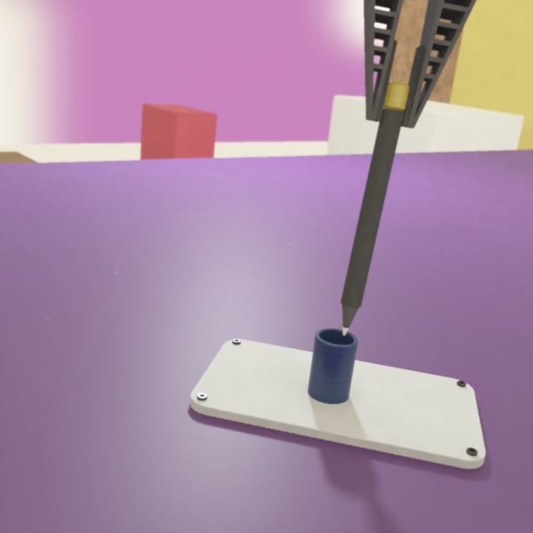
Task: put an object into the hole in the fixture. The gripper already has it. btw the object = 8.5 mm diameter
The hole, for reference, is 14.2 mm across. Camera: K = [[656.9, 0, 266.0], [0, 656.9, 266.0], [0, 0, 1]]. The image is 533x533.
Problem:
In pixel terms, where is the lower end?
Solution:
(344, 334)

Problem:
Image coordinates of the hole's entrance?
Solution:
(336, 336)

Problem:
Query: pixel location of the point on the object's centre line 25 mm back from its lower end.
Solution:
(356, 276)

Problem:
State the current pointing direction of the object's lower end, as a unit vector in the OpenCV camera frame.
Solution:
[-0.18, 0.96, 0.21]

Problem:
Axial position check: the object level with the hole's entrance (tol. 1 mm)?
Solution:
Yes

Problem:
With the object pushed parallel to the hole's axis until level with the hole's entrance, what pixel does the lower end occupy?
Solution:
(344, 335)

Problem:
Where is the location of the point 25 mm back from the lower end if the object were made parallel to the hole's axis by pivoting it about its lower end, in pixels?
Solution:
(353, 277)

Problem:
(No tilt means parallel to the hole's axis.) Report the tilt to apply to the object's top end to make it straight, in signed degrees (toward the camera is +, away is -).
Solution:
+7°

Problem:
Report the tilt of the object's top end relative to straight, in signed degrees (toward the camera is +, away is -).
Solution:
-7°

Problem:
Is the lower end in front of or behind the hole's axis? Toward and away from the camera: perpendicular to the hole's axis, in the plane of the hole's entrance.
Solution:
Behind

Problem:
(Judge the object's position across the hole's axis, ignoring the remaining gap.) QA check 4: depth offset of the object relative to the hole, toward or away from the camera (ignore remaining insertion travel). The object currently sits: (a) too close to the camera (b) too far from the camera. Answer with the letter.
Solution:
b

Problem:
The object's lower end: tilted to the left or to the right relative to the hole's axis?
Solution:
Left

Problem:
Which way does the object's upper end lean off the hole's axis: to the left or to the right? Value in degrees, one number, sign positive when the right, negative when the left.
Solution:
3
